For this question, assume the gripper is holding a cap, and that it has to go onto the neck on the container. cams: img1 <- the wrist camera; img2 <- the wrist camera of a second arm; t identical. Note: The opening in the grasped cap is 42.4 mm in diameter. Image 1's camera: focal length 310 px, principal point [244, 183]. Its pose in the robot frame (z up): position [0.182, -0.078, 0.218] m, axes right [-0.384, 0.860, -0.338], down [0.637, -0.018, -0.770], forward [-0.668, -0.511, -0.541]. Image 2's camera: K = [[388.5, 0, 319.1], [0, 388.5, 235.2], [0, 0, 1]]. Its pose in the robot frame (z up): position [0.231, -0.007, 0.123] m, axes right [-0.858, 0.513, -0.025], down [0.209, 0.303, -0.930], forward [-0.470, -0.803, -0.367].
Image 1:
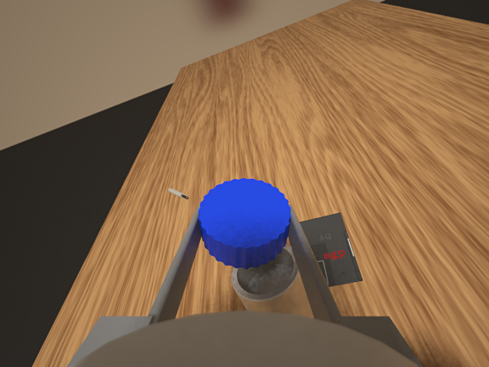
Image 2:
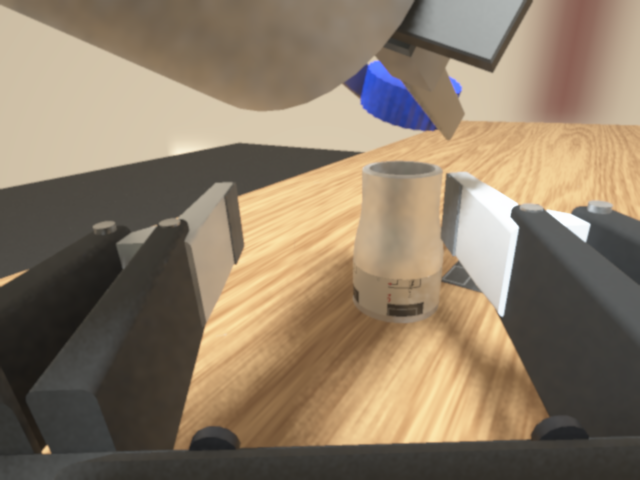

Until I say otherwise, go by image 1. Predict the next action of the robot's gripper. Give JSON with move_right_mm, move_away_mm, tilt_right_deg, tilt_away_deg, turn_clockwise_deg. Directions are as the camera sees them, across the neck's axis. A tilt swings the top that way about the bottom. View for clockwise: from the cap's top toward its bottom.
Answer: {"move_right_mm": 0.8, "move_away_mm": -3.7, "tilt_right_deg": -16, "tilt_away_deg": 15, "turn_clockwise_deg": 0}
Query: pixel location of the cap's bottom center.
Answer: [244, 230]
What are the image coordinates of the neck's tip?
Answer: [264, 268]
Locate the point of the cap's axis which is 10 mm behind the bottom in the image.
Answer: [244, 218]
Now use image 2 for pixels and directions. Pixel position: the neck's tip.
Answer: [401, 167]
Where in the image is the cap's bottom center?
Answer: [404, 110]
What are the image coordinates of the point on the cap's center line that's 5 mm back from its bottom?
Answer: [407, 101]
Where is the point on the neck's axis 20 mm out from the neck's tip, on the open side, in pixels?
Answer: [403, 128]
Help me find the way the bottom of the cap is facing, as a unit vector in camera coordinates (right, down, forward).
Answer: [-0.16, 0.75, 0.64]
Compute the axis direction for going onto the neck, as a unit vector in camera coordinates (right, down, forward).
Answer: [0.03, 0.93, 0.37]
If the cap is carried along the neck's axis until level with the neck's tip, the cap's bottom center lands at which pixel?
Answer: [401, 166]
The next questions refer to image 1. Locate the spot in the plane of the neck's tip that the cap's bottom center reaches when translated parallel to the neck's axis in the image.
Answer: [261, 264]
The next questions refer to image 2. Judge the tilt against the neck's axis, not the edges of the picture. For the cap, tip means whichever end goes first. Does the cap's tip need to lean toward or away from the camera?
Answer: It needs to lean toward the camera.
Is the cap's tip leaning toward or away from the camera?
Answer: It's leaning away from the camera.
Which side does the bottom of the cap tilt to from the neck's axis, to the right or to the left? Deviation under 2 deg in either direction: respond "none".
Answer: Left
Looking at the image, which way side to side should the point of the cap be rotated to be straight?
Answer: Right
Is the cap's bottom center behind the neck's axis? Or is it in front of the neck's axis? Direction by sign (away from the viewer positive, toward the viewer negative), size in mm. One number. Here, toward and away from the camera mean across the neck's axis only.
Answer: 3.8
